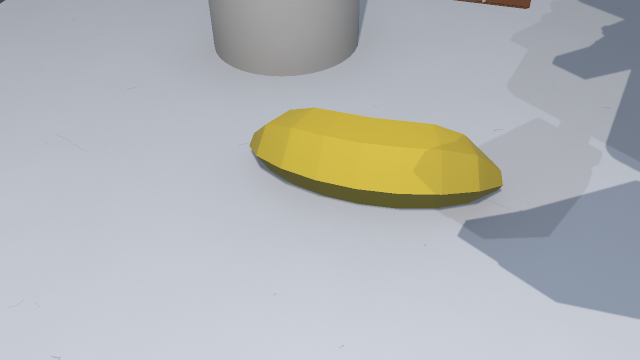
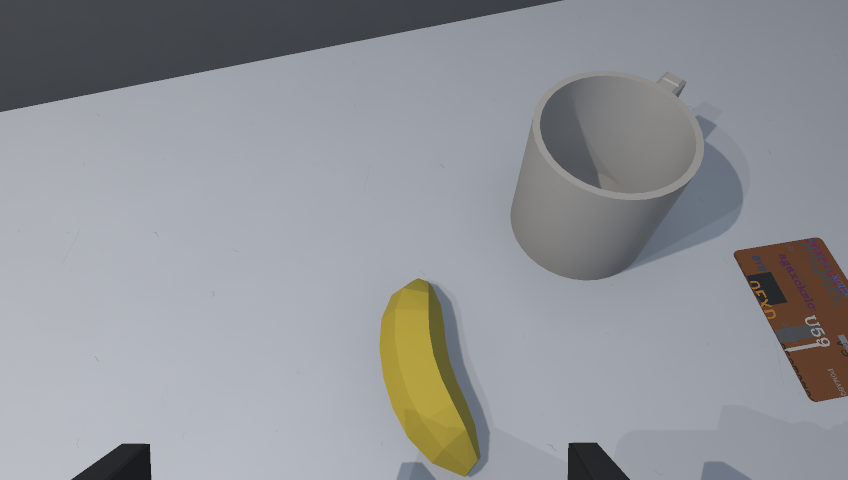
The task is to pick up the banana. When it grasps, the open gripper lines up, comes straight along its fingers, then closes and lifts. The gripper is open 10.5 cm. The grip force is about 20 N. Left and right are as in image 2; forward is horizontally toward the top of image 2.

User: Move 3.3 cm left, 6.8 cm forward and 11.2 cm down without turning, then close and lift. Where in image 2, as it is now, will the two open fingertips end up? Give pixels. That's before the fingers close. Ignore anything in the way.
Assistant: [217, 357] and [431, 357]

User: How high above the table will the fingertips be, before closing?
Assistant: 1.2 cm

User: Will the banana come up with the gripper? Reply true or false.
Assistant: false

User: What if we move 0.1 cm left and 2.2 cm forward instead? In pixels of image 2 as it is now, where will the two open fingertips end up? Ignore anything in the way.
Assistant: [167, 389] and [553, 388]

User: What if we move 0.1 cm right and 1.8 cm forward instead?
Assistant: [171, 404] and [562, 404]

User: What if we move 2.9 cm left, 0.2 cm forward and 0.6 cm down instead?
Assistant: [53, 469] and [449, 468]
